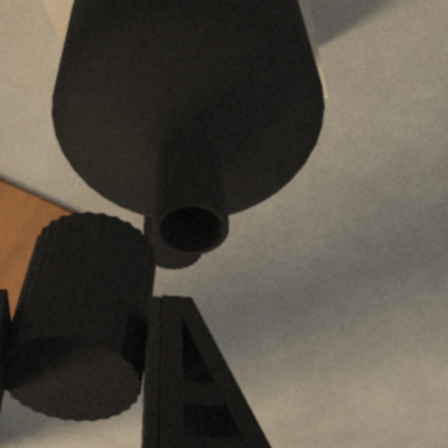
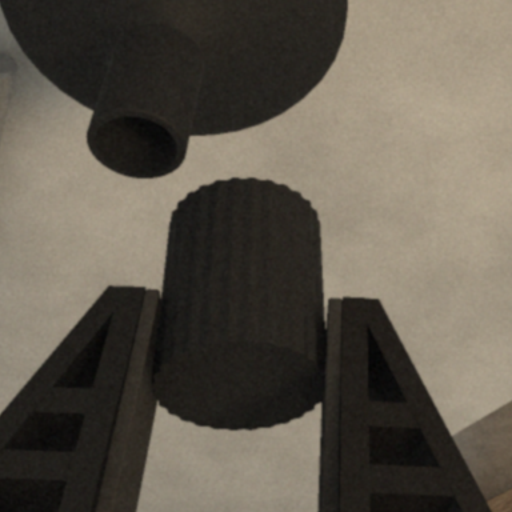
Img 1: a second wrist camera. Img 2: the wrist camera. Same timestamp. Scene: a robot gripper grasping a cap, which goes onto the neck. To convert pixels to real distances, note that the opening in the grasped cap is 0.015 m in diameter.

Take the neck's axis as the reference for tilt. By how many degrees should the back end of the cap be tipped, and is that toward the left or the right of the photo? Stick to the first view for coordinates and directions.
4°, toward the right.
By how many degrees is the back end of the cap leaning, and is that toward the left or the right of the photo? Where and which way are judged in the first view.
4°, toward the left.
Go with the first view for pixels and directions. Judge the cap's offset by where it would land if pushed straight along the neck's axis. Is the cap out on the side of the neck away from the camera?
No
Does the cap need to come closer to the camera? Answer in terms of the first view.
No.
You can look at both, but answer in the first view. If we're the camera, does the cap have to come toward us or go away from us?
away from us
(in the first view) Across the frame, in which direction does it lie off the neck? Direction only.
left
